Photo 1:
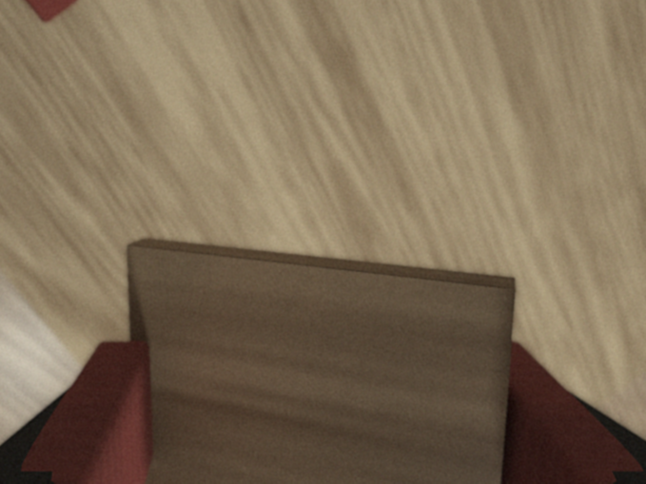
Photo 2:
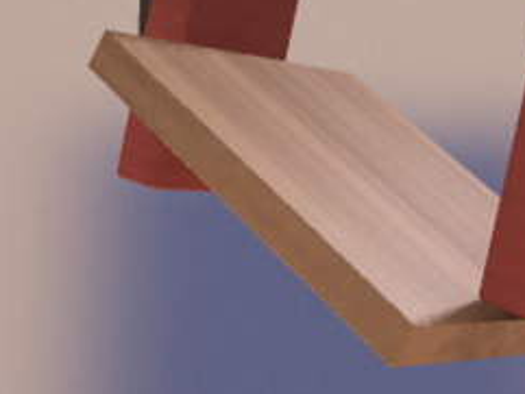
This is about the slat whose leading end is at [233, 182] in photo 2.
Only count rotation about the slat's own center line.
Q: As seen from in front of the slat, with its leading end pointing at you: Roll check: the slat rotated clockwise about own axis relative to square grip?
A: Yes
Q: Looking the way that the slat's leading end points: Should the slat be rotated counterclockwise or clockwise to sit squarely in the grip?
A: Clockwise
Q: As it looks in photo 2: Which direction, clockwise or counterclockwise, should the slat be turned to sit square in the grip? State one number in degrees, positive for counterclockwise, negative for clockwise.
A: 21
